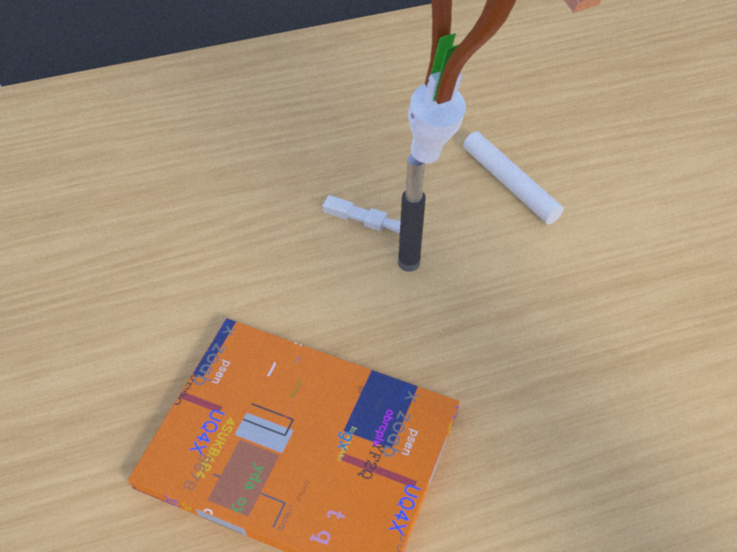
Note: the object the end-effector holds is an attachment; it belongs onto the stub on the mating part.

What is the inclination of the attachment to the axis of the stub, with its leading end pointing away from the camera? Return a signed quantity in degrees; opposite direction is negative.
9
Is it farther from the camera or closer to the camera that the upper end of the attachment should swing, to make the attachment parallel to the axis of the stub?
Farther
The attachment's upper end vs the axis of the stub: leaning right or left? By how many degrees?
6 degrees right
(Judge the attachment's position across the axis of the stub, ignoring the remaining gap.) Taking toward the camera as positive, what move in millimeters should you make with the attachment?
2.4 mm
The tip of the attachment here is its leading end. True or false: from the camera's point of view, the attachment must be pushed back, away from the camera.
False
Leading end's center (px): (425, 150)
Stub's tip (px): (416, 159)
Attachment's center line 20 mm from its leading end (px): (431, 128)
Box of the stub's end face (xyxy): [407, 152, 425, 165]
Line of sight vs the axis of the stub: 44 degrees
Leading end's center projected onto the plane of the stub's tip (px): (425, 156)
